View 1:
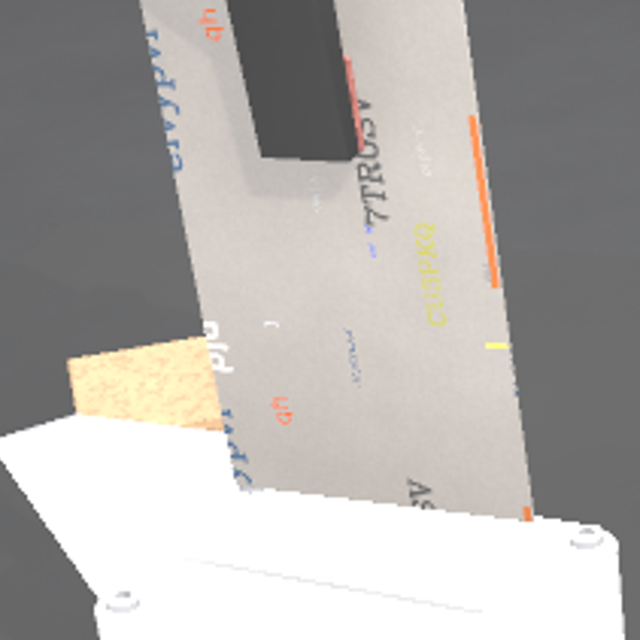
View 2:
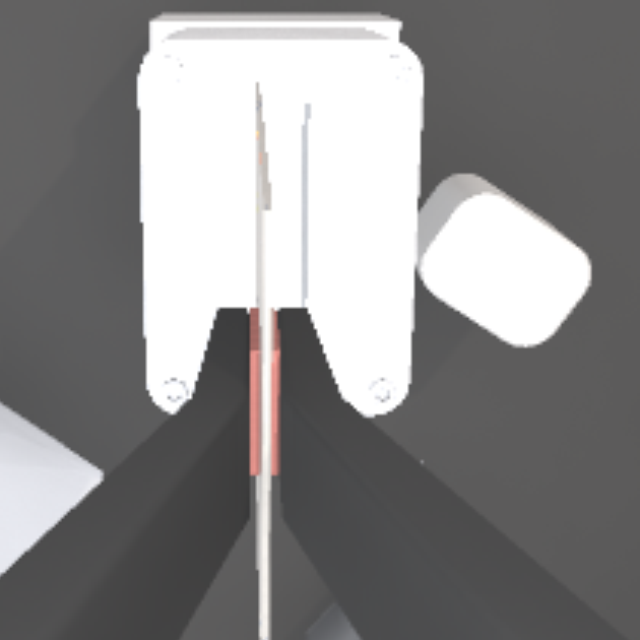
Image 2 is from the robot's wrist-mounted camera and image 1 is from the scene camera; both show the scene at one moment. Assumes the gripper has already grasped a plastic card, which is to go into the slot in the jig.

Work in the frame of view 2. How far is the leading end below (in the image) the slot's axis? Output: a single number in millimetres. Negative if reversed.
-6
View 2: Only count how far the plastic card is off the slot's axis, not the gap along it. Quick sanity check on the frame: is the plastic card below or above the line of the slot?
Above
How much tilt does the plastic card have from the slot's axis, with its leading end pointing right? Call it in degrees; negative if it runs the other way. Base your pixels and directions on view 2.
0
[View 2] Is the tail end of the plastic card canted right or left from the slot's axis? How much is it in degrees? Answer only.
0 deg
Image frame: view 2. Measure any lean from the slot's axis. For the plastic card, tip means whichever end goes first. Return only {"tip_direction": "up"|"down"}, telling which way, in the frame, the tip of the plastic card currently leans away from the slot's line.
{"tip_direction": "up"}
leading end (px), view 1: (381, 503)
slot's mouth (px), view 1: (330, 585)
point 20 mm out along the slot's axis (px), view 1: (314, 474)
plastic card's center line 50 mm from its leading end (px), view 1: (331, 209)
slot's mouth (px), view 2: (304, 248)
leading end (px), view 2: (256, 233)
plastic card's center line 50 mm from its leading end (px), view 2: (261, 336)
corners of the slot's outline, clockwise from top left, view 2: (302, 109), (310, 109), (305, 378), (298, 378)
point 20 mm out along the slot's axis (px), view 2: (310, 277)
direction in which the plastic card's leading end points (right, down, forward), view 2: [0.00, -0.31, 0.95]
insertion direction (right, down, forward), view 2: [0.00, -0.27, 0.96]
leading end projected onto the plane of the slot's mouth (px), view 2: (256, 219)
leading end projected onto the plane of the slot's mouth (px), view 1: (388, 562)
